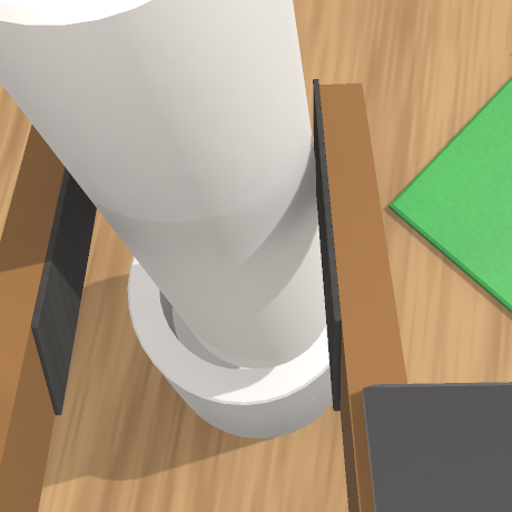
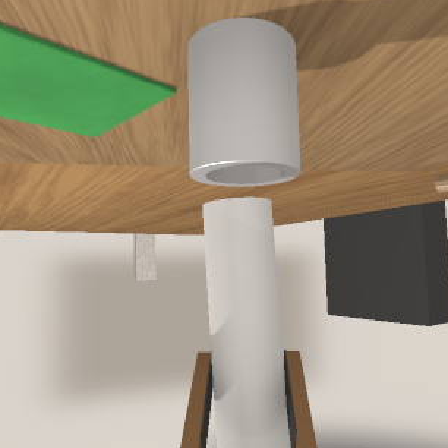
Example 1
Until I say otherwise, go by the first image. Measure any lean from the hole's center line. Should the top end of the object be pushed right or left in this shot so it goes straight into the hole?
Right.

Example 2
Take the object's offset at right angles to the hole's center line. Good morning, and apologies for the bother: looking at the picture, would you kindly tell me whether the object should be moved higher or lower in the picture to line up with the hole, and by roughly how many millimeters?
Higher, by 4.0 mm

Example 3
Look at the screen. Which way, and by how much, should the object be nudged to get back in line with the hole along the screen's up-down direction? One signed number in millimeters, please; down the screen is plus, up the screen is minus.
-4.0 mm

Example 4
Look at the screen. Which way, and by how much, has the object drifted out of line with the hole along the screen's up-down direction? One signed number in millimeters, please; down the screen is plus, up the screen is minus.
+4.0 mm

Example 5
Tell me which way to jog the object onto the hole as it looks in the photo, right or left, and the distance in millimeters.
Left, 3.1 millimeters

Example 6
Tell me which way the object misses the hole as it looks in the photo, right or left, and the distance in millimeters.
Right, 3.1 millimeters
